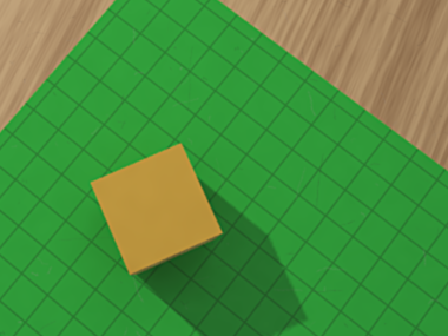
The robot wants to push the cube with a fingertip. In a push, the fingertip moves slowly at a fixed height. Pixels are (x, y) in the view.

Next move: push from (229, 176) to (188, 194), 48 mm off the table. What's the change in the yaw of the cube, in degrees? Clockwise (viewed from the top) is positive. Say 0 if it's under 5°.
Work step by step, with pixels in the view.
In the view, it goes mostly left.
The center of mass is at (157, 212).
The push's line passes through the center of mass.
Pushing left, through the center of mass, slides it with almost no turn.
Answer: 0
